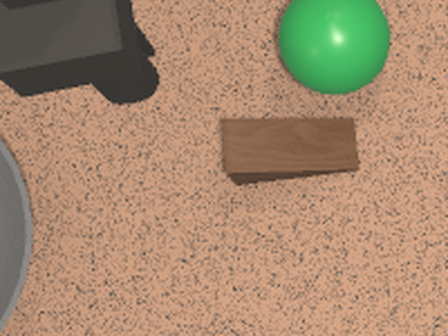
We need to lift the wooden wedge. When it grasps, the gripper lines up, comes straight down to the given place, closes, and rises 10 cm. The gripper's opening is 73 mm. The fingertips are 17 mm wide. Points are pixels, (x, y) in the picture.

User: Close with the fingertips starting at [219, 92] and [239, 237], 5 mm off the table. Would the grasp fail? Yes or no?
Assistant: No
